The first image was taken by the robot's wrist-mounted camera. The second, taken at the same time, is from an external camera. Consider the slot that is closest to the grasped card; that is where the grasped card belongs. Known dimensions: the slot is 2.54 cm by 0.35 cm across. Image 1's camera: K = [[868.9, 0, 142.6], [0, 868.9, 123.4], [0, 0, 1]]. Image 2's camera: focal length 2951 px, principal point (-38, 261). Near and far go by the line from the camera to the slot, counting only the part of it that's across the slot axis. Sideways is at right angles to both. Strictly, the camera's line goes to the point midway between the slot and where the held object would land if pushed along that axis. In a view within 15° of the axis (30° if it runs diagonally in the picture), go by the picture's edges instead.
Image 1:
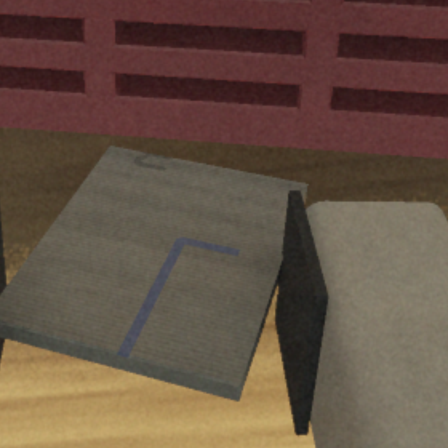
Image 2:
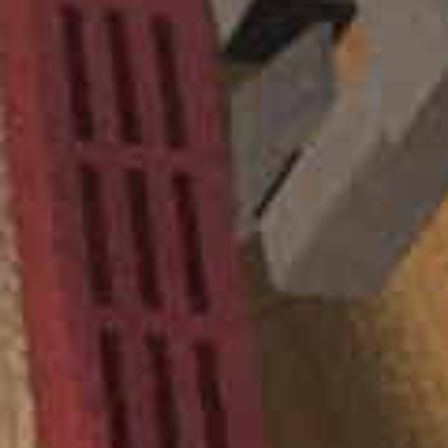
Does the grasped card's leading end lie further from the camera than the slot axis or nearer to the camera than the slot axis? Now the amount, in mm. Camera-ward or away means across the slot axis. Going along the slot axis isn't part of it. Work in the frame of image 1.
0 mm
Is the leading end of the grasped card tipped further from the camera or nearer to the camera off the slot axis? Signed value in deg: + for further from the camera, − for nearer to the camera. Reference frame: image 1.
-1
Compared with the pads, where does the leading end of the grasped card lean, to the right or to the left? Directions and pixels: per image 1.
right
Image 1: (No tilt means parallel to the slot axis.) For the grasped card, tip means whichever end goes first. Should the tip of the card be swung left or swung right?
It should be swung left.
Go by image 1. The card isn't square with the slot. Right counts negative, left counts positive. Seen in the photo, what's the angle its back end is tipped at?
12°
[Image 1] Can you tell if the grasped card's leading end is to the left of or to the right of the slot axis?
right
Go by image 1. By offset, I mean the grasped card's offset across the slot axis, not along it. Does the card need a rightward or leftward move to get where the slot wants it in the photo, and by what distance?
Leftward, 1 mm
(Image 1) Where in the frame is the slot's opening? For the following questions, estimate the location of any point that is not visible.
(205, 91)
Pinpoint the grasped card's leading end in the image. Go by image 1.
(205, 170)
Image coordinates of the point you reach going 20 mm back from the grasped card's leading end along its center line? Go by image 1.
(150, 275)
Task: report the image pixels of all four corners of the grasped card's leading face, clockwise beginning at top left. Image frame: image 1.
(110, 145), (308, 183), (306, 198), (110, 159)
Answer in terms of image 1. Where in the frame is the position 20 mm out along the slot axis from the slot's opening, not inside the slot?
(194, 169)
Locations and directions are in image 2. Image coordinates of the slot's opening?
(191, 241)
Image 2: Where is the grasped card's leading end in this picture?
(239, 169)
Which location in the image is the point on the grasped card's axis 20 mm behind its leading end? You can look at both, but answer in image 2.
(294, 127)
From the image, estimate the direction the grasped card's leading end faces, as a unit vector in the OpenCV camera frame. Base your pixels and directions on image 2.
[-0.32, 0.28, 0.90]
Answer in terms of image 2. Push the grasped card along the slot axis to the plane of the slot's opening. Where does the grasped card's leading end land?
(189, 233)
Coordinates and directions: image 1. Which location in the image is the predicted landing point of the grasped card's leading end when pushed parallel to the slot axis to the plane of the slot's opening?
(215, 90)
